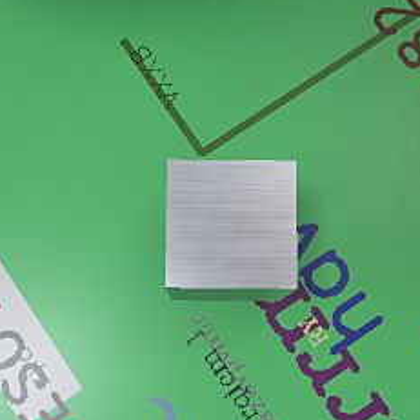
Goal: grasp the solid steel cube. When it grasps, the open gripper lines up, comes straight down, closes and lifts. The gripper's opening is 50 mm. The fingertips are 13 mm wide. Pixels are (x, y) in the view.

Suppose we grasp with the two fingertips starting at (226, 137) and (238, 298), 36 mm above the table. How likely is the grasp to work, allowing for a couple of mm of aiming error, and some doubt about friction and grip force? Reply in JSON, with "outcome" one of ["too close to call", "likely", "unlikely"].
{"outcome": "too close to call"}
